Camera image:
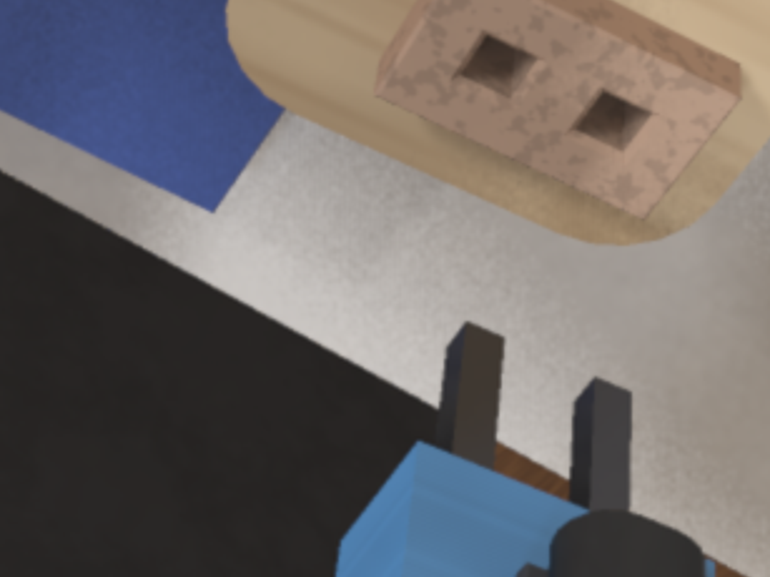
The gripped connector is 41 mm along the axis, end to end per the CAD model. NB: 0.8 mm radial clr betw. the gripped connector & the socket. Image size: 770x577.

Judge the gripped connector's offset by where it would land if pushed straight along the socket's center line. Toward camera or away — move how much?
6 mm toward the camera.
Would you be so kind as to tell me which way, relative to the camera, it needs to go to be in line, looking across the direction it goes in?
Toward the camera
